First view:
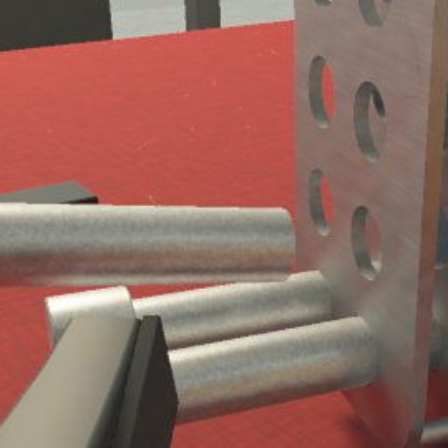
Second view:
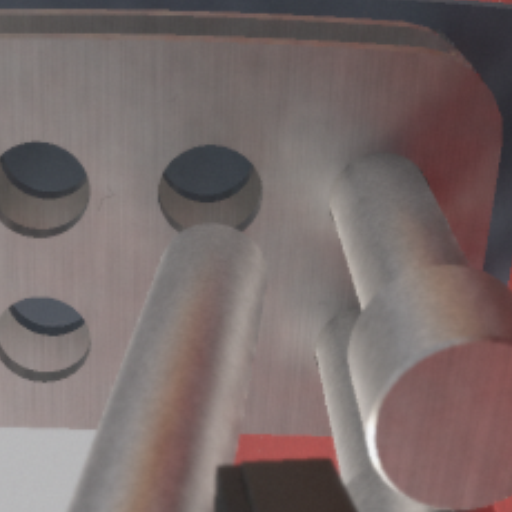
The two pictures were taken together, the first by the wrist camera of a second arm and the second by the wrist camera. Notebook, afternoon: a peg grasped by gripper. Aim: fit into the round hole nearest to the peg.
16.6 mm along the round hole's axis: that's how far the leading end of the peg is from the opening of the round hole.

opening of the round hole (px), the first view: (365, 242)
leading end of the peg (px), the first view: (281, 245)
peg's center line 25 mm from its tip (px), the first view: (160, 245)
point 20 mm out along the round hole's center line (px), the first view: (274, 256)
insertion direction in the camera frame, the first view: [0.91, -0.15, 0.38]
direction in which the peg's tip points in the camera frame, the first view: [0.90, -0.01, 0.44]
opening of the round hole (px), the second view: (210, 194)
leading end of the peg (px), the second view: (213, 273)
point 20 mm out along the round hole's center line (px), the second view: (215, 249)
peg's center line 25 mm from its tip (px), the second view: (189, 361)
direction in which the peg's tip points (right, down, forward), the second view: [0.20, -0.54, 0.82]
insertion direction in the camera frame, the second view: [0.05, -0.55, 0.83]
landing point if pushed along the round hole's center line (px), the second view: (210, 226)
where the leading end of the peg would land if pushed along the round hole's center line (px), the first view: (355, 234)
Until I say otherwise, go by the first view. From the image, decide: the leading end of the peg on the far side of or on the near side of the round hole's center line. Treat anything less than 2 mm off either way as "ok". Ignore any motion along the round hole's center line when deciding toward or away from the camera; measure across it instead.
far side
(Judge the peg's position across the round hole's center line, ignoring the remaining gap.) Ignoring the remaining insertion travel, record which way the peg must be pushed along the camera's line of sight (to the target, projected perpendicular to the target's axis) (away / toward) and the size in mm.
Toward, 4.8 mm
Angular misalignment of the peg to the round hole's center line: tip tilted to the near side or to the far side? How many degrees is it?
4 degrees to the far side
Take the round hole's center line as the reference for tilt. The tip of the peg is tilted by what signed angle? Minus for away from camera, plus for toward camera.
-4°
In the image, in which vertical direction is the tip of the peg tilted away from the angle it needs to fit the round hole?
Down
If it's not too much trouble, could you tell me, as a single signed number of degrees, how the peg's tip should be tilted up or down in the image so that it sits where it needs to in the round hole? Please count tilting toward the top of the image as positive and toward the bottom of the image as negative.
+8°
